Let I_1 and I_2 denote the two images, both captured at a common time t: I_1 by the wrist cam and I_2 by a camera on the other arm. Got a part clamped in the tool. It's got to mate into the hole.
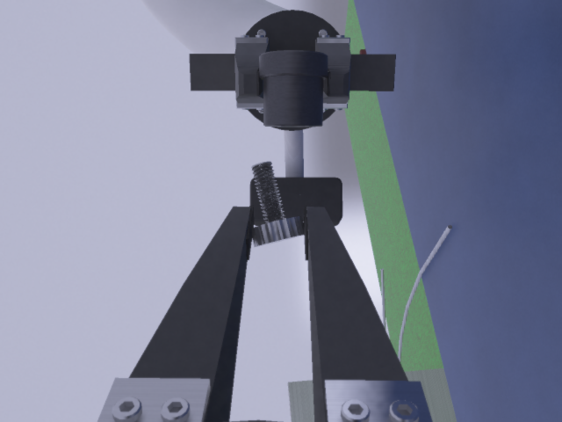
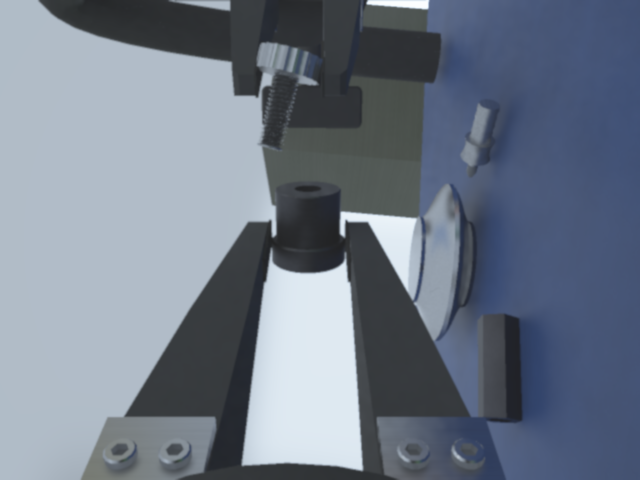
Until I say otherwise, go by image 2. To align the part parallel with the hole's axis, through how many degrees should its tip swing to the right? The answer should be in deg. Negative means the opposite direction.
+15

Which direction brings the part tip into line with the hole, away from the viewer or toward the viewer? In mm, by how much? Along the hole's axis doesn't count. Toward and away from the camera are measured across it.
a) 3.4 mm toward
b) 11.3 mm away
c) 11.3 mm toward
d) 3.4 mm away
d

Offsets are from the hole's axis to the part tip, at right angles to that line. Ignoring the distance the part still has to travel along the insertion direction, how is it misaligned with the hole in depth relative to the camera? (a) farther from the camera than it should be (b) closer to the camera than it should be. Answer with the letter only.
b

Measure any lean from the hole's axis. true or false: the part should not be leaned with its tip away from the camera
false

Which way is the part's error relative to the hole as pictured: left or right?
Left

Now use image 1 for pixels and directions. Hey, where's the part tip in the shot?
(261, 164)

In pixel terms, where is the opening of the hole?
(293, 126)

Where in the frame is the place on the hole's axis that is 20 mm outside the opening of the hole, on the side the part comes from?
(292, 183)

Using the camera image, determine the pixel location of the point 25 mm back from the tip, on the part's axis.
(277, 231)

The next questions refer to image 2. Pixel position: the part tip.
(269, 148)

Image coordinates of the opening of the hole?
(308, 188)

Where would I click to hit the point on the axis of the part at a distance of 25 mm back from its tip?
(289, 64)

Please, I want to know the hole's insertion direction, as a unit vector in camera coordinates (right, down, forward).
[0.00, 0.95, 0.32]

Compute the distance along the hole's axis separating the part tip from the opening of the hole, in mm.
13.4 mm

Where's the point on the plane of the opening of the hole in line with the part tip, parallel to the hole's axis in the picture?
(270, 191)

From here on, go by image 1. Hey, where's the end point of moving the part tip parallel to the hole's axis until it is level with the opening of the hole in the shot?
(261, 126)

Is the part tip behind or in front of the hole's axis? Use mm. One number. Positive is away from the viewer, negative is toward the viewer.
+4.3

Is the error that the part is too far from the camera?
Yes
